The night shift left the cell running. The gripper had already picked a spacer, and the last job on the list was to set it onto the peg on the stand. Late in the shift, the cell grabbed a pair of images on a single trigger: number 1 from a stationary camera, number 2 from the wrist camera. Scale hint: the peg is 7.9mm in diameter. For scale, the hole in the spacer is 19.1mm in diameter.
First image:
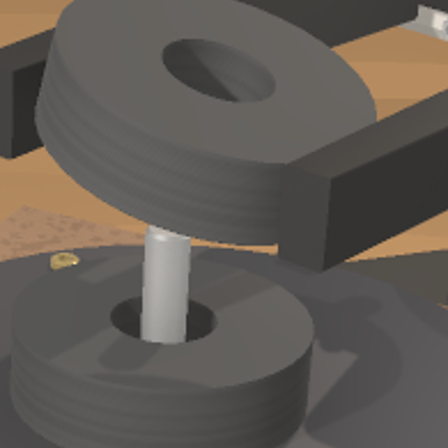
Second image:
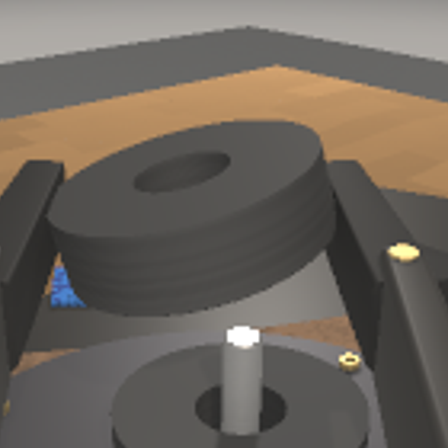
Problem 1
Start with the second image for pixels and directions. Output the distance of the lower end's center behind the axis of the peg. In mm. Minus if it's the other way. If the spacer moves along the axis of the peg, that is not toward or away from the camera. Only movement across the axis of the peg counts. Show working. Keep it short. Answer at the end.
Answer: The second image: lower end at (201, 244), peg at (243, 336)
The first image: lower end at (194, 152), peg at (168, 228)
Let g be the gap along the axis, d the offset away from the second image's camera, and s the offset to the right in the second image
s ≈ -8.4 mm
In the second image it looks 17.7 mm out along the axis: 0.86 g + 0.5 d + 0.01 s = 17.7
In the first image it looks 12.7 mm out along the axis: 0.91 g - 0.32 d + 0.25 s = 12.7
Solving: g = 17.9 mm, d = 4.7 mm
Answer: 4.7

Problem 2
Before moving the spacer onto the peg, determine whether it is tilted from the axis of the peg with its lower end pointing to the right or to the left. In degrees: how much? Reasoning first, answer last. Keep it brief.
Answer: Lower end at (201, 244)
10 mm back along its center line: (189, 198)
If it were straight, that would be at (202, 196)
The difference has a component of 12.9 px to the left
At about 5.26 px/mm, that's 12.9 / 5.26 = 2.5 mm
Its upper end leans asin(2.5 / 10) = 14° that way, so its lower end points to the right
Answer: 14 degrees right

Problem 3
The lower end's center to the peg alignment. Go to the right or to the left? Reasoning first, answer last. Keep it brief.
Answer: Lower end at (201, 244), peg at (243, 336)
Gap along the axis ≈ 17.8 mm
Pushed straight on, it lands at (201, 323)
Its miss has a component of 42.0 px to the left
Scale that way ≈ 5.01 px/mm
Offset = 42.0 / 5.01 = 8.4 mm
Answer: Right

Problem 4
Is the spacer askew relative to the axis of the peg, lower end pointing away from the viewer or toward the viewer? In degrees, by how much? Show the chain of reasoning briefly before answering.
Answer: Lower end at (201, 244)
10 mm back along its center line: (189, 198)
If it were straight, that would be at (202, 196)
The difference has a component of 0.4 px toward the viewer
At about 1.88 px/mm, that's 0.4 / 1.88 = 0.2 mm
Its upper end leans asin(0.2 / 10) = 1° that way, so its lower end points away from the viewer
Answer: 1 degree away
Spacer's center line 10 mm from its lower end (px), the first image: (210, 100)
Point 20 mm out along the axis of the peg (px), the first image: (174, 118)
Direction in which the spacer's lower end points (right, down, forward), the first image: [-0.31, 0.74, 0.60]
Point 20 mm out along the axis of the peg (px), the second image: (245, 244)
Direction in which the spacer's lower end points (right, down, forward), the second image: [0.25, 0.94, 0.25]
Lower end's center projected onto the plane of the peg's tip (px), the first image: (188, 251)

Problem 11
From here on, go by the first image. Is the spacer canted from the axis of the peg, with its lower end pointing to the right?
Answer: No

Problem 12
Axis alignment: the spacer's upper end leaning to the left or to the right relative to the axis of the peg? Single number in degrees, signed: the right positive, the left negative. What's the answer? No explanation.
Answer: 12

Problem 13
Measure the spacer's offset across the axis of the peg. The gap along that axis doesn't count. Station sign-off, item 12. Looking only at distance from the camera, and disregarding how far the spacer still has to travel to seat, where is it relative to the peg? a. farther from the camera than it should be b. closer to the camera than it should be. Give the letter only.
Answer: b
